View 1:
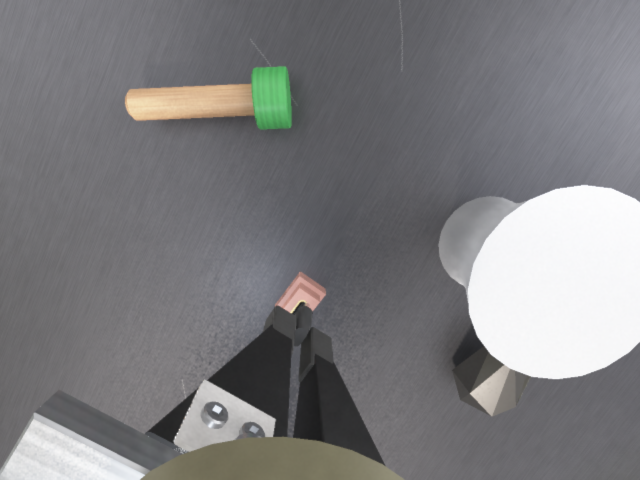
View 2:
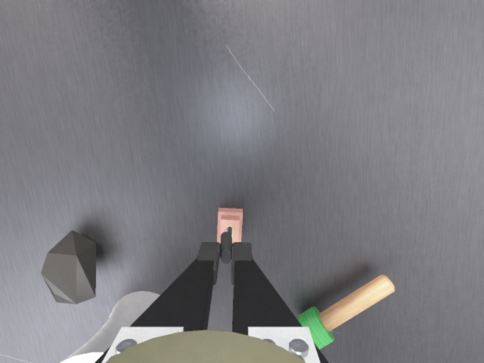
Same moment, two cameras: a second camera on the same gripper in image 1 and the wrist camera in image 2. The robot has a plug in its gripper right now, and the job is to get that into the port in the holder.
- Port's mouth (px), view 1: (298, 309)

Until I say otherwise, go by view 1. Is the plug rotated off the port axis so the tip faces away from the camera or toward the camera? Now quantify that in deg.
Away, 0.9 deg

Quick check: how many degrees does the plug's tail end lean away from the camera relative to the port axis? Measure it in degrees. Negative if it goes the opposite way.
-0.9
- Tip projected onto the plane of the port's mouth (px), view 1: (303, 310)
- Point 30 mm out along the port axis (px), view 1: (294, 342)
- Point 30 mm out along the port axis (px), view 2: (228, 259)
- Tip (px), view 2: (226, 235)

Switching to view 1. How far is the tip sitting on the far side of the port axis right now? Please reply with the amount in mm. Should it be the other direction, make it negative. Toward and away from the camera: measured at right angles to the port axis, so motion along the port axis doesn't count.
0.1
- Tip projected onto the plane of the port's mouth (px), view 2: (226, 235)
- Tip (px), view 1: (303, 310)
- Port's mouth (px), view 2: (229, 233)
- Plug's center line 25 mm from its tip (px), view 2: (226, 256)
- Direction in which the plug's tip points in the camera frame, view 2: [-0.07, -0.23, 0.97]

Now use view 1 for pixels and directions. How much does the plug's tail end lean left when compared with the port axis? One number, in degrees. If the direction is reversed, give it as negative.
1.9

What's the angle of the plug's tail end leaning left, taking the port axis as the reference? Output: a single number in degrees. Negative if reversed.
1.9
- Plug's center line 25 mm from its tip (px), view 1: (298, 336)
